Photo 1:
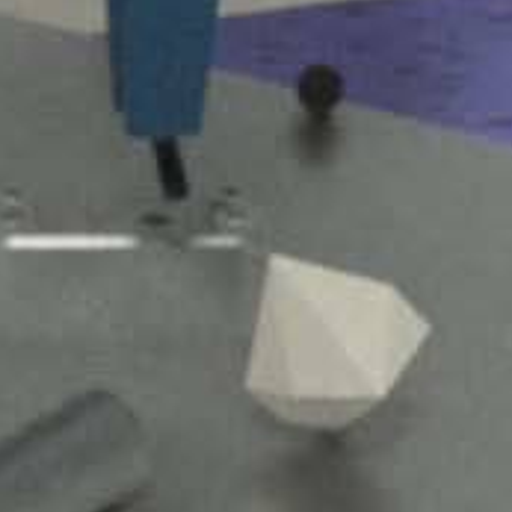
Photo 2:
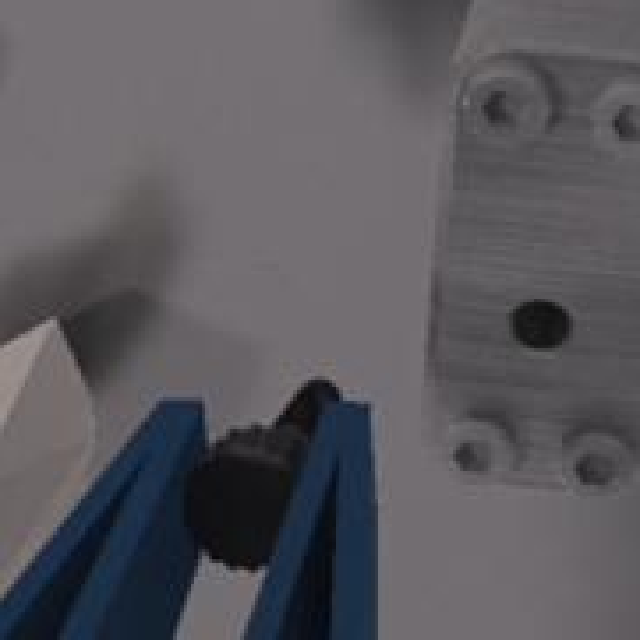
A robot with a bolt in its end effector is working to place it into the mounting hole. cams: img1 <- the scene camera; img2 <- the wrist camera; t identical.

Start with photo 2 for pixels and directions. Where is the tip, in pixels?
(320, 400)

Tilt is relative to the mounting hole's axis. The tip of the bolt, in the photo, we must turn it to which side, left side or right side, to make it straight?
left

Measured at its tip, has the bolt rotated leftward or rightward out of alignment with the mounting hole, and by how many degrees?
Rightward, 7°

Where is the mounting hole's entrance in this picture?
(540, 329)

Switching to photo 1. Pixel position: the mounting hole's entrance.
(154, 217)

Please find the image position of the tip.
(177, 196)

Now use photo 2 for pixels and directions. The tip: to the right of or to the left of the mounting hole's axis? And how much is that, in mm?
Left, 16 mm

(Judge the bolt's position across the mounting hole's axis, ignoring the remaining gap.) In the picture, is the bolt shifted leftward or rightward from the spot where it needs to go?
It's shifted leftward.

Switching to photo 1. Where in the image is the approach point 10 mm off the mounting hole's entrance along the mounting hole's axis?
(156, 156)

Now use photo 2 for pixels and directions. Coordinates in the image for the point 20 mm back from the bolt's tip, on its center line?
(246, 508)

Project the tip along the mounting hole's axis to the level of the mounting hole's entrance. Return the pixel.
(342, 332)

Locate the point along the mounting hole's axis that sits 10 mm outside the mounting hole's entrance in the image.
(527, 402)

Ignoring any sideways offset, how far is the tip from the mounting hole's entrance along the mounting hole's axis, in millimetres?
9 mm

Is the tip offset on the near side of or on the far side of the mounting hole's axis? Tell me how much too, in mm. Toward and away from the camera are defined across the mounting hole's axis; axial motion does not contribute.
Far side, 5 mm

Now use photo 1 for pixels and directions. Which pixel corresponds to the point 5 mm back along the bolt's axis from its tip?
(170, 166)

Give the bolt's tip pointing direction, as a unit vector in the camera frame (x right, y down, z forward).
[0.18, 0.94, 0.30]

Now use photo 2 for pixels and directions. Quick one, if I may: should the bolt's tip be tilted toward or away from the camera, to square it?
Toward

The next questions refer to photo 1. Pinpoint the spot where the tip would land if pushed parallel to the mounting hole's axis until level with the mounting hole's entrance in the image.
(175, 255)
